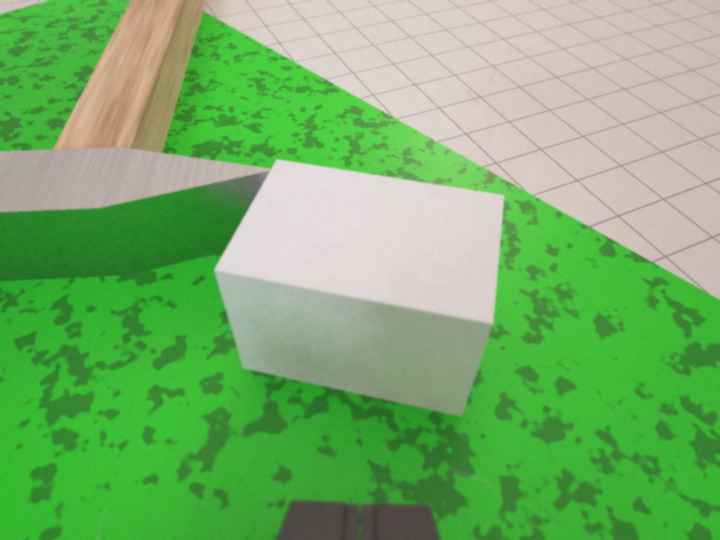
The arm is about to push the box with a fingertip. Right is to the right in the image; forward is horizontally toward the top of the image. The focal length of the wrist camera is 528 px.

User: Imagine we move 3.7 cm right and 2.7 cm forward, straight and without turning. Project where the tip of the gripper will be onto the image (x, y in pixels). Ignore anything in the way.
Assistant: [542, 394]

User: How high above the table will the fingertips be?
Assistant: 3.3 cm

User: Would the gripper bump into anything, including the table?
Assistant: No.

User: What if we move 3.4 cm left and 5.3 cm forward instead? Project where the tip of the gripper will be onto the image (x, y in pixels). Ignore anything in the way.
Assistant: [213, 292]

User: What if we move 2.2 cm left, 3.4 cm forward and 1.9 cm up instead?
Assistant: [242, 307]

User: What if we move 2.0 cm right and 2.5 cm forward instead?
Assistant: [459, 404]

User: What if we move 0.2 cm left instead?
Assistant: [345, 538]

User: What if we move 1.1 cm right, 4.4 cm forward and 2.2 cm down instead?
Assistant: [401, 372]
